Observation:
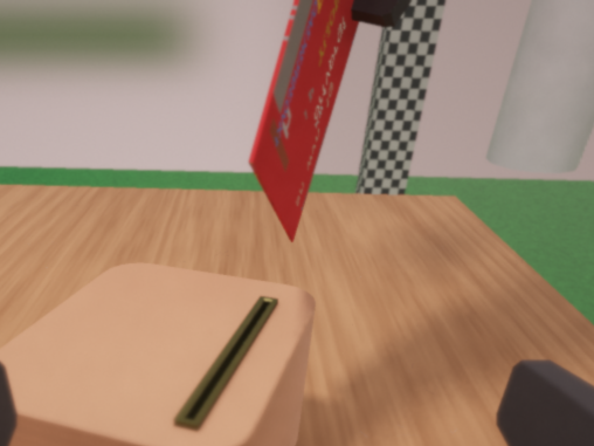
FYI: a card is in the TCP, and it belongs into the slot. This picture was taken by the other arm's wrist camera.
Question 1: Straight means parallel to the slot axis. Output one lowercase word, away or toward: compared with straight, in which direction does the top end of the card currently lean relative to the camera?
away

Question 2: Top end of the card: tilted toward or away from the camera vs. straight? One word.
away

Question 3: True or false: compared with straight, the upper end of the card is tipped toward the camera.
False

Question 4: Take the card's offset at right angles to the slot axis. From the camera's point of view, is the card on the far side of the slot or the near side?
The far side

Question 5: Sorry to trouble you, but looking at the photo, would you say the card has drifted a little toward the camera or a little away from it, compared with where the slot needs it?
away

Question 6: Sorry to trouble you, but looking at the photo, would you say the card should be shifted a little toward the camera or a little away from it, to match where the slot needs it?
toward

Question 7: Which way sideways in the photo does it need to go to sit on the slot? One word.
left

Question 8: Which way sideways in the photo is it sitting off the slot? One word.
right

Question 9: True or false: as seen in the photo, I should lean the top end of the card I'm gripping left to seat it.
True
